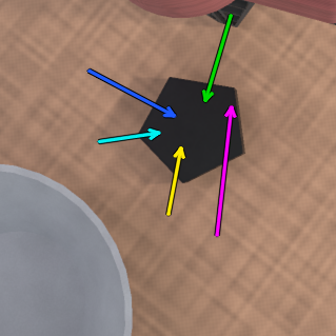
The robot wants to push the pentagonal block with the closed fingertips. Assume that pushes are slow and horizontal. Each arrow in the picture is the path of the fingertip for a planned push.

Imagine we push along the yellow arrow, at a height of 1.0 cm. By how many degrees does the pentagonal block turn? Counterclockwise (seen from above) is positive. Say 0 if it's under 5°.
0
